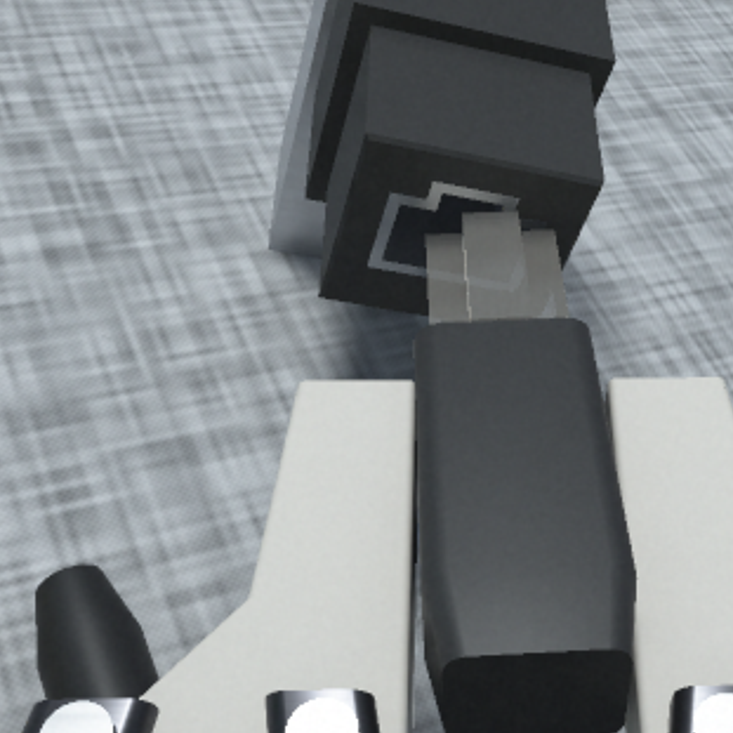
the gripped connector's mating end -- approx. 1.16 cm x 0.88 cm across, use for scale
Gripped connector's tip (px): [489, 259]
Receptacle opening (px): [455, 244]
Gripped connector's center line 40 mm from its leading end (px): [528, 621]
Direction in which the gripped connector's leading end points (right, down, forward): [-0.06, -0.64, 0.77]
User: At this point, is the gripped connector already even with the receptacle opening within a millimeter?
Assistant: Yes
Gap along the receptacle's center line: 0.001 m
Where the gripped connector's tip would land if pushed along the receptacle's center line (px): [489, 252]
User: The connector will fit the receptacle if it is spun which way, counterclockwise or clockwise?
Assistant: clockwise
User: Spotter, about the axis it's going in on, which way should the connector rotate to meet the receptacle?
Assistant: Clockwise
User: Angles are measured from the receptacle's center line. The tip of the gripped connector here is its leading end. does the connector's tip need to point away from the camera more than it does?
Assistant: no
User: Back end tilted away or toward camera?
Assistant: toward
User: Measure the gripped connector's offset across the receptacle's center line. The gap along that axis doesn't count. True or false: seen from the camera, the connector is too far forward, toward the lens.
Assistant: False
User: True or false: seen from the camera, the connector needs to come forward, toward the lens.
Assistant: True
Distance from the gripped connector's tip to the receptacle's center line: 0.003 m
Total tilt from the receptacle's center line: 7.2°
